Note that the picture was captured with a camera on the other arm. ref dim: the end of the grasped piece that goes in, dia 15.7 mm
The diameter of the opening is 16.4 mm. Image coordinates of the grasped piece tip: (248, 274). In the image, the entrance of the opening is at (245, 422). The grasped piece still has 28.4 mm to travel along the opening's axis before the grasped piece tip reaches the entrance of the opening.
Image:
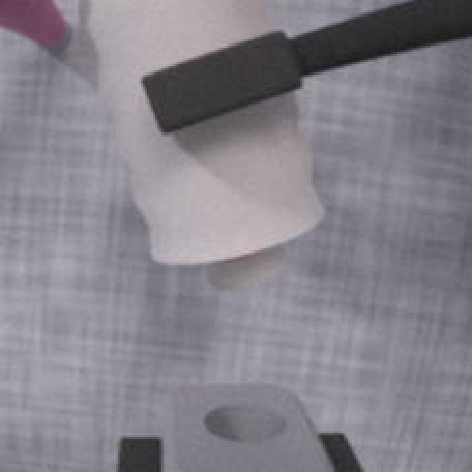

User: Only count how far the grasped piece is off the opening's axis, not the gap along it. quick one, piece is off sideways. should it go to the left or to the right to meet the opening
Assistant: to the right
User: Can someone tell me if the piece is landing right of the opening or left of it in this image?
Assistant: It's landing left of it.
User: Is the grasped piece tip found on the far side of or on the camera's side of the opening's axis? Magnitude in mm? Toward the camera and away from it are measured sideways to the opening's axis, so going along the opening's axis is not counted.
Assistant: far side, 5.6 mm
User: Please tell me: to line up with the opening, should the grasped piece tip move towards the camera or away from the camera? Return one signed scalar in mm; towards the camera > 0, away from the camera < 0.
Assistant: 5.6
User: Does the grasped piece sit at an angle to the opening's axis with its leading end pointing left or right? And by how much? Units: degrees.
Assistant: right, 15°
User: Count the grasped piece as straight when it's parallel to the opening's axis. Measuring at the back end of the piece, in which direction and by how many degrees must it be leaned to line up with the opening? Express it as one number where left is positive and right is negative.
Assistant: -15°
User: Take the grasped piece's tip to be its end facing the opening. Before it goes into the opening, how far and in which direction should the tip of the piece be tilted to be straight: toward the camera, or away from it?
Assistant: 6° toward the camera
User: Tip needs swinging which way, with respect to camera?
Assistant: Toward the camera.
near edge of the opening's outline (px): (244, 442)
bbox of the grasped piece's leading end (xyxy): [211, 259, 287, 290]
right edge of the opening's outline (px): (286, 424)
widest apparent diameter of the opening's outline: 83 px
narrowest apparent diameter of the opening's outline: 38 px
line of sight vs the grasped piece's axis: 71°
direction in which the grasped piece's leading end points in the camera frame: [0.29, 0.87, 0.39]
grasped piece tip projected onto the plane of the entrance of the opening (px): (243, 409)
